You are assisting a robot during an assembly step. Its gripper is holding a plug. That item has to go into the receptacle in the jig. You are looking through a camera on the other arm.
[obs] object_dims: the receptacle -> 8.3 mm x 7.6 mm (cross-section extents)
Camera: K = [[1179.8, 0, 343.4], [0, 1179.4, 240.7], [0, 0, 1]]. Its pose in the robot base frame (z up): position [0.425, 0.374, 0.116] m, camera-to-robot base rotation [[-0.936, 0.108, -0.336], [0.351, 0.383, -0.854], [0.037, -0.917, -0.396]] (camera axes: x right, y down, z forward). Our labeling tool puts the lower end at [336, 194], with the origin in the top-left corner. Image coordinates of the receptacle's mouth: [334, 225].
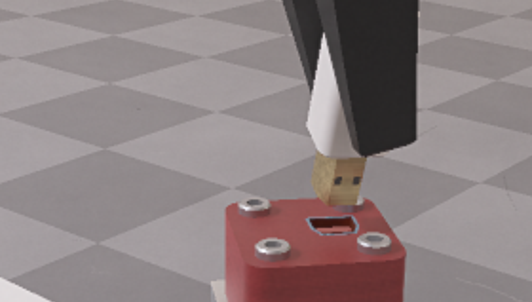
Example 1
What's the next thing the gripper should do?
Tilt the plug's top 8° left and 14° away from the camera, pivoting on its lower end. Twist it 5° clockwise, as seen from its top. Shift the plug 0.6 mm away from the camera. Then guide it straight in.
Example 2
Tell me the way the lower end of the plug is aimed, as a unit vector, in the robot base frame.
[0.04, -0.28, -0.96]
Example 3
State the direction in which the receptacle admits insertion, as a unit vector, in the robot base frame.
[0.00, 0.00, -1.00]
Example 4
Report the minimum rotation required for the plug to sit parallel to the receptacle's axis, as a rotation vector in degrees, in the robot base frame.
[16, 2, 0]
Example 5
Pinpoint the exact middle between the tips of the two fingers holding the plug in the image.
[364, 128]
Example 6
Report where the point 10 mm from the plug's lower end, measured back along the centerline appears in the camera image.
[345, 149]
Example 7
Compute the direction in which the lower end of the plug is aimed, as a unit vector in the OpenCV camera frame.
[-0.17, 0.78, 0.61]
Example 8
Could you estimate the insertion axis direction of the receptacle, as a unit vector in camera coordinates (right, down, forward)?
[-0.04, 0.92, 0.40]
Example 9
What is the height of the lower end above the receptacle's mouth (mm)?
6.6 mm
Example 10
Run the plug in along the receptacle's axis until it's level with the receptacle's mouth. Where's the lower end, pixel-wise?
[335, 227]
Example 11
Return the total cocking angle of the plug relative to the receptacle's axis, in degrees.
17°
